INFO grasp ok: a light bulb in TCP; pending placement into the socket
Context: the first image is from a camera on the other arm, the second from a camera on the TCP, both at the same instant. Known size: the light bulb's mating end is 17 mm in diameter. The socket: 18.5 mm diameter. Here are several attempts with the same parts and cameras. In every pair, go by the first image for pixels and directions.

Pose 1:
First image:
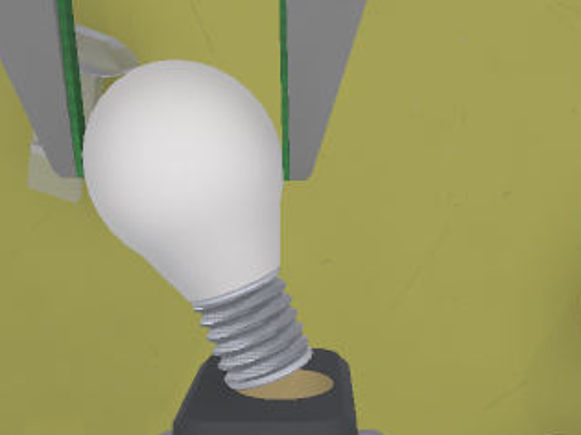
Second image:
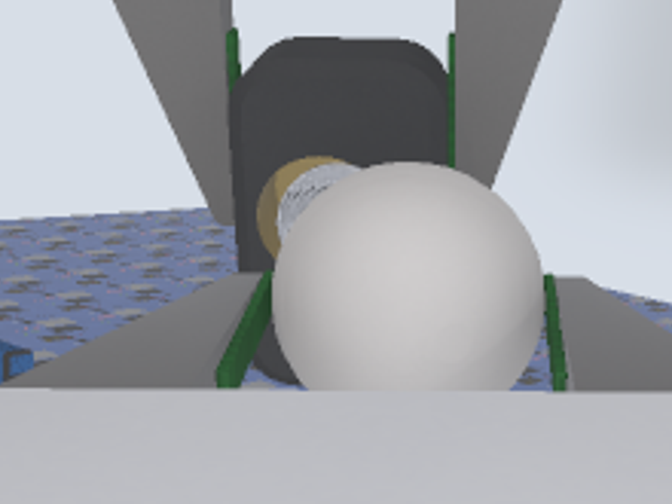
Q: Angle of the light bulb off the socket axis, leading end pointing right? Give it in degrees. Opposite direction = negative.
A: 20
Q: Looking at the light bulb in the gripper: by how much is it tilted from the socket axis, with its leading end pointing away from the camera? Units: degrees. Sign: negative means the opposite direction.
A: 0
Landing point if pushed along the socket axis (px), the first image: [271, 384]
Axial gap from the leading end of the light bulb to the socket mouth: 0.28 cm

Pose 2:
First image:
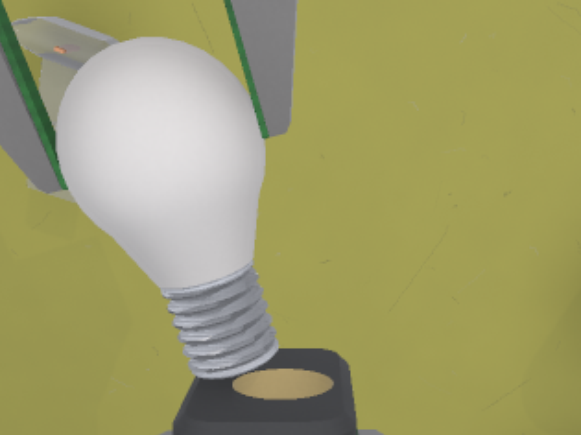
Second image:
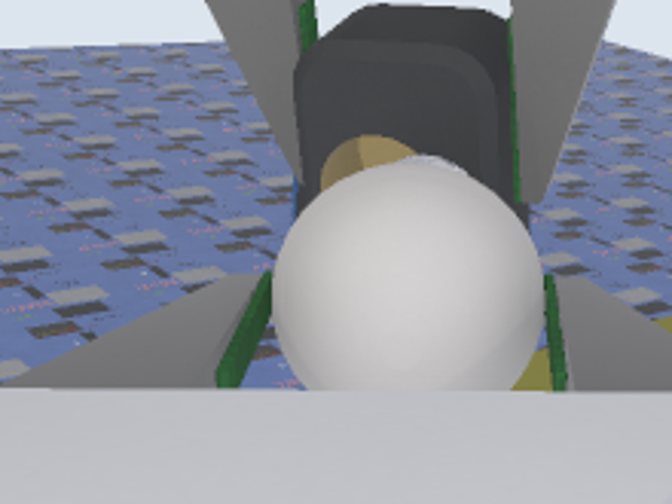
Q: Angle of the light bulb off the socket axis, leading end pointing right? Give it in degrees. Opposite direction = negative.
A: 15
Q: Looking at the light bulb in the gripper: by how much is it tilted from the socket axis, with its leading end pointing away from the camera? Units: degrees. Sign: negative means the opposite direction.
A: 7
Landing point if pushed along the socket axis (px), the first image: [237, 383]
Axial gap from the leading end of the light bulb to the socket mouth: 0.47 cm

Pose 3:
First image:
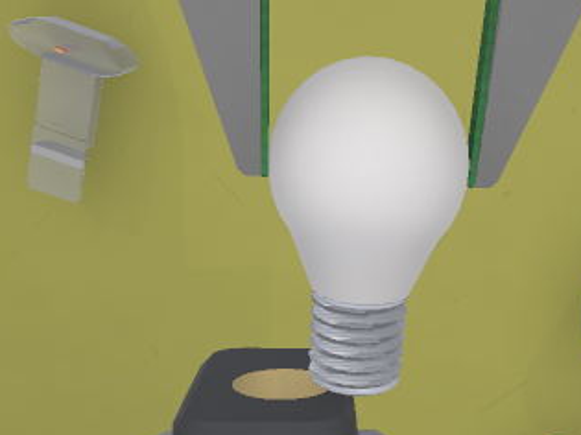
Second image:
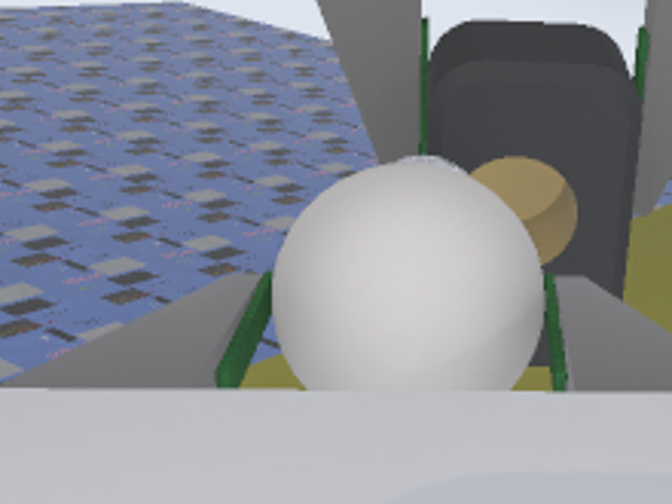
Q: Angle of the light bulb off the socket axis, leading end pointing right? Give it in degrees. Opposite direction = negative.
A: -2
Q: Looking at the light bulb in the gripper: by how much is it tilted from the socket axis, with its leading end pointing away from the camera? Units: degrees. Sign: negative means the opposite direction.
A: 9
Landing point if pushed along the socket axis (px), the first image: [354, 385]
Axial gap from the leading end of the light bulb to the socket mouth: 0.17 cm

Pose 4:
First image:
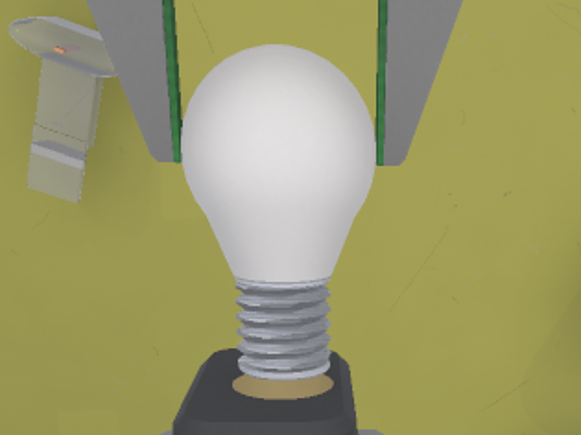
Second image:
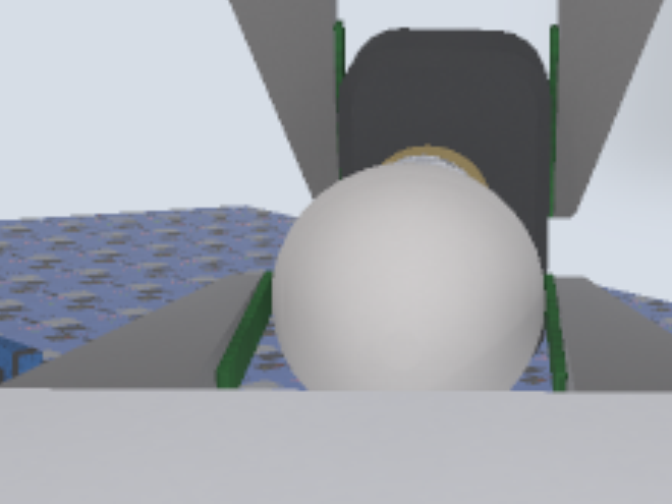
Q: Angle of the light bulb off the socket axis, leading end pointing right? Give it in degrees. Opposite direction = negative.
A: 0
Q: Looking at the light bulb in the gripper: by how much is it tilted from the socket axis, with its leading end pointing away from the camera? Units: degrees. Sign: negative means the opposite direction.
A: 0
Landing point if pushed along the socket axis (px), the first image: [285, 384]
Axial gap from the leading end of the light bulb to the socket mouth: 0.31 cm

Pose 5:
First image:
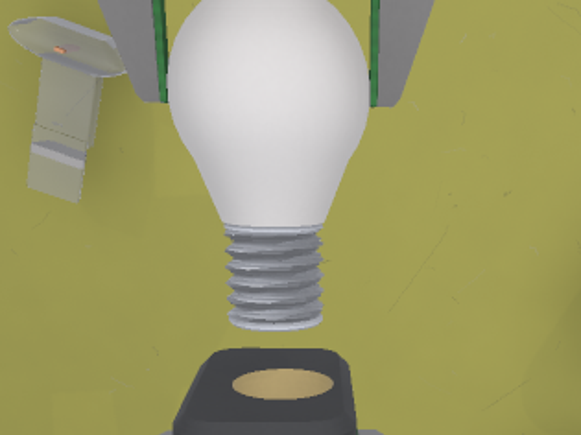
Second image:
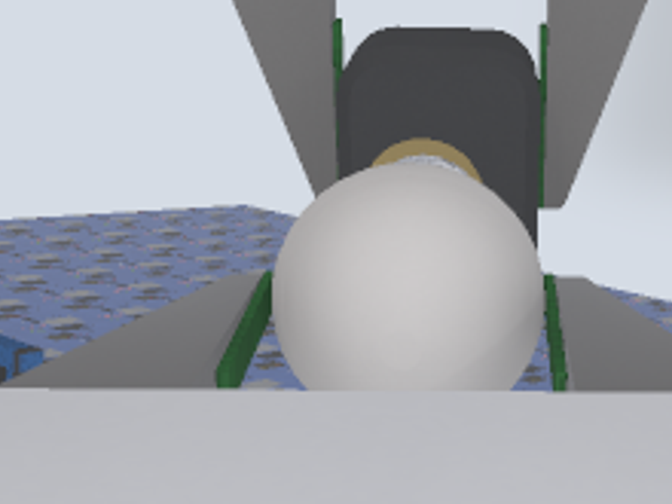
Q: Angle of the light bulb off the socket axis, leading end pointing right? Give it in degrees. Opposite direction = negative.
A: 0
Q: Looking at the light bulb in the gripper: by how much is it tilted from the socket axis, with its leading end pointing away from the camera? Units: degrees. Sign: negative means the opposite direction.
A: 0
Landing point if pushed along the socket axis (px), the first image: [277, 386]
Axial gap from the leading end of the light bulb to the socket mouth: 1.19 cm

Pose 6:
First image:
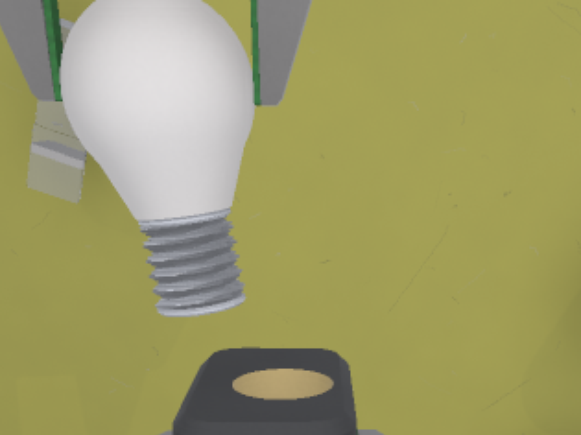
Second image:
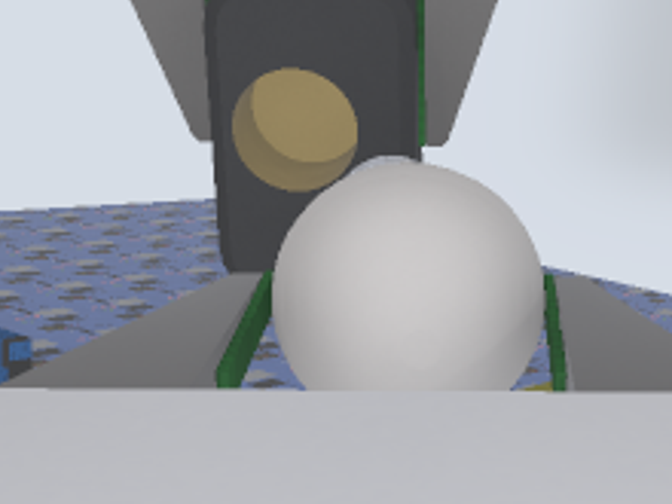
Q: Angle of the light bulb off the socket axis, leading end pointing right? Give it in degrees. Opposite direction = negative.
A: 7
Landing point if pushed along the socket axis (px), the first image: [206, 370]
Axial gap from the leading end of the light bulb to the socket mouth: 1.23 cm
